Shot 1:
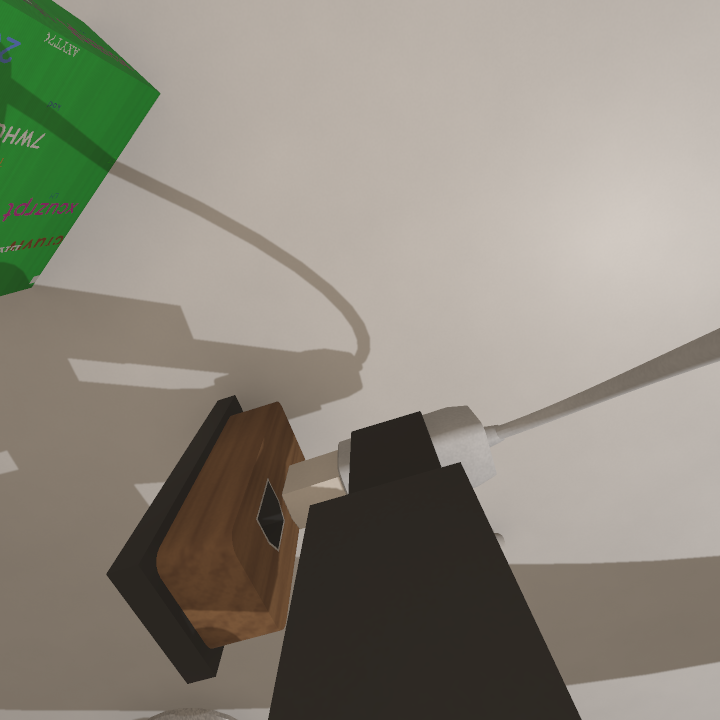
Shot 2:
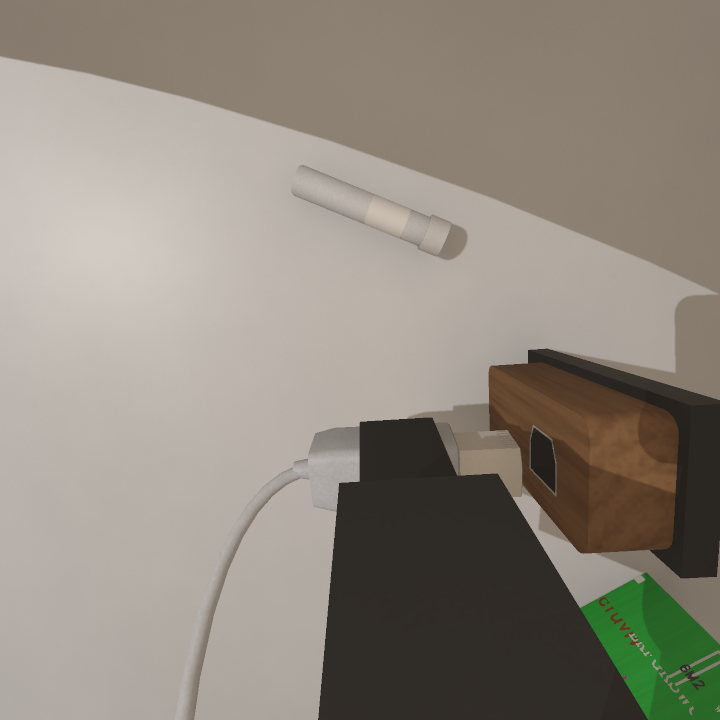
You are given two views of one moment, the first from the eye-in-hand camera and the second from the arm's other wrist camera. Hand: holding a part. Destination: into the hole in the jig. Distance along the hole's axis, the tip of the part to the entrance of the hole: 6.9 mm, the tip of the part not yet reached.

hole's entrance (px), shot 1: (272, 516)
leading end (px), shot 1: (293, 498)
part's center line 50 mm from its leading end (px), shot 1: (454, 447)
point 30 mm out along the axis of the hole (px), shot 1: (369, 488)
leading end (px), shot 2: (513, 460)
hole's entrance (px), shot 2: (542, 456)
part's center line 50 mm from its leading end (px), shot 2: (341, 467)
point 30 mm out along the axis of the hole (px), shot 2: (435, 463)
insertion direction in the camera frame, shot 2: [1.00, -0.07, -0.02]
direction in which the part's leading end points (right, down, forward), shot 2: [1.00, -0.06, -0.06]
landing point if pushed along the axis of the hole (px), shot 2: (537, 458)
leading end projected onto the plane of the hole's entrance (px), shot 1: (271, 505)
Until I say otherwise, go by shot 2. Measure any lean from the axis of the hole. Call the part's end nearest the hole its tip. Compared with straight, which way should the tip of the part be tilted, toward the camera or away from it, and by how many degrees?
Away from the camera, 2°
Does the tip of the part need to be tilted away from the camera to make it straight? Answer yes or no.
yes
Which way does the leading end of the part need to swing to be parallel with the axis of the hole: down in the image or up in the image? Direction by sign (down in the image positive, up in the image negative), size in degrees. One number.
-1
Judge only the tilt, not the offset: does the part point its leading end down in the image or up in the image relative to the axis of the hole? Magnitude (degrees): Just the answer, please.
down, 1°
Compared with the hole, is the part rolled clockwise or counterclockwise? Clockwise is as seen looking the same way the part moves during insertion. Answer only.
clockwise
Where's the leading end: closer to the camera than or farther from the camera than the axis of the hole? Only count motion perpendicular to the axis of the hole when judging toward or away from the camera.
farther
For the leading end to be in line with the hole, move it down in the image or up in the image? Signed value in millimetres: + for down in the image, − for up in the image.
0
